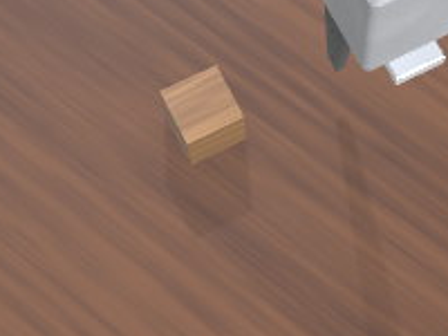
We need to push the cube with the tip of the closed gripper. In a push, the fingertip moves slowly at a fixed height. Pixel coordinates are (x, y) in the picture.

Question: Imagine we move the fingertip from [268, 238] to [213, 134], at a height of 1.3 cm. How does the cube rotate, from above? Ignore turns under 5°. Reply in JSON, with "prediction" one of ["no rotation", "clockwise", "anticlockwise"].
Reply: {"prediction": "no rotation"}
